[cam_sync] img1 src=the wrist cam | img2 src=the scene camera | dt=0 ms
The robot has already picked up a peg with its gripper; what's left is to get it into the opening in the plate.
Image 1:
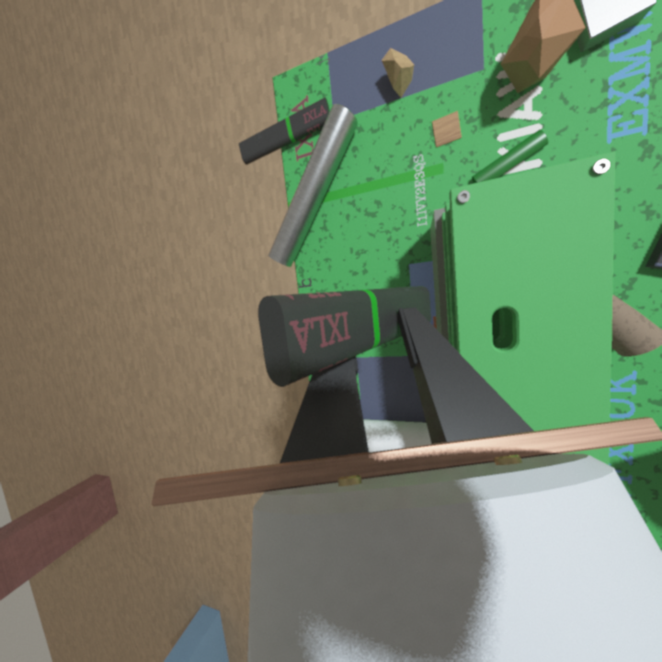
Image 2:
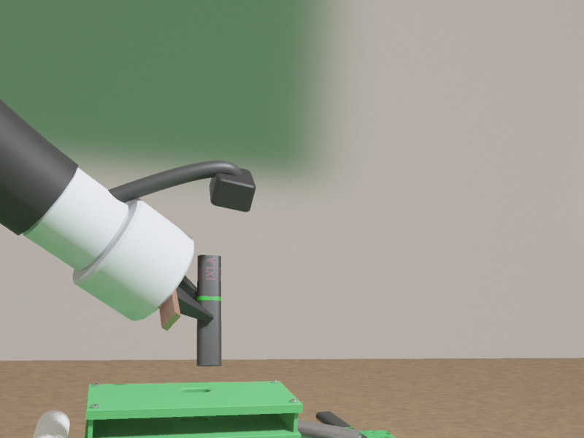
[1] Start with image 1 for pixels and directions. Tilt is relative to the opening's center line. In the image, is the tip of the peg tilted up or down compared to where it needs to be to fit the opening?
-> up

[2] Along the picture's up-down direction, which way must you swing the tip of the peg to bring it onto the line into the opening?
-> Downward

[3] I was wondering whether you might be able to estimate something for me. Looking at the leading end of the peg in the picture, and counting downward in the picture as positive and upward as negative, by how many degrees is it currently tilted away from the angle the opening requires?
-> -2°

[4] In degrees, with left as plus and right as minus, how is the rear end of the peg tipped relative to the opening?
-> +20°

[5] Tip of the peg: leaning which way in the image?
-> Right

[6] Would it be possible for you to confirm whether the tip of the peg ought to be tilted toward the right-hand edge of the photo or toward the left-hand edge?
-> It ought to be tilted toward the left-hand edge.

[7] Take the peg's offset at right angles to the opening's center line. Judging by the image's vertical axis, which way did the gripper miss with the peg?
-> Up

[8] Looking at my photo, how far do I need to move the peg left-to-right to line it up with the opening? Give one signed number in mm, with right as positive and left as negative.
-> +40.9 mm

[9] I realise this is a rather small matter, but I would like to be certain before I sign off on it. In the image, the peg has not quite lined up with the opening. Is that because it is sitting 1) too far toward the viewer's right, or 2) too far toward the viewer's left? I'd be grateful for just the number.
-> 2

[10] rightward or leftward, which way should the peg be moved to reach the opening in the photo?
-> rightward
